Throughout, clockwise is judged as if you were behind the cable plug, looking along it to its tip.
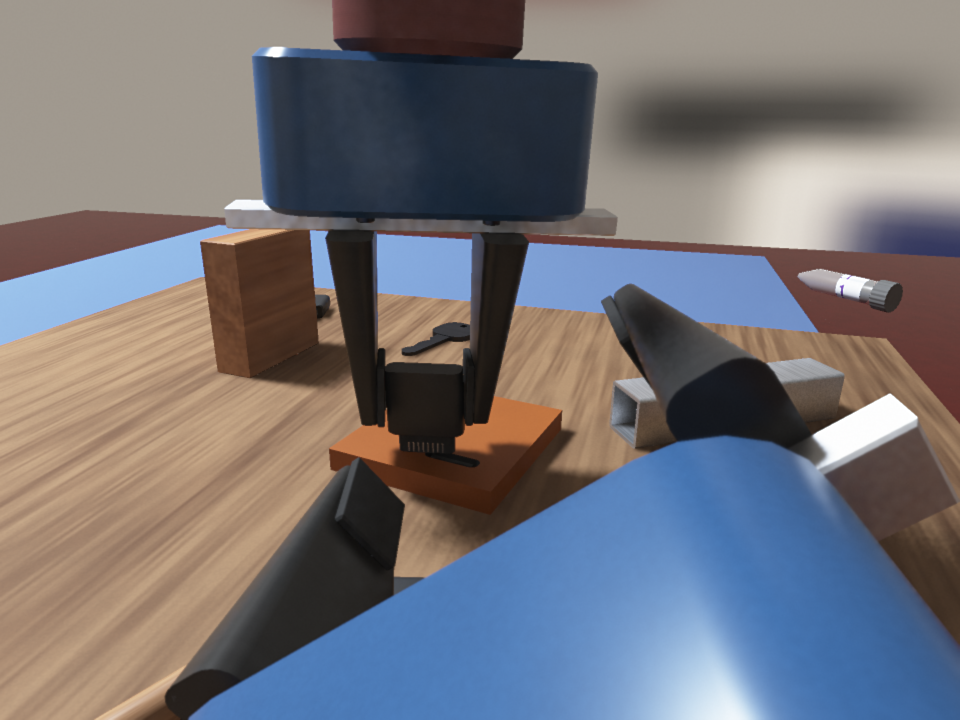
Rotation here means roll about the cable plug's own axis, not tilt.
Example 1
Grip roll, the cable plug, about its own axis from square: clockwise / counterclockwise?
clockwise
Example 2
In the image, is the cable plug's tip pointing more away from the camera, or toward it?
away
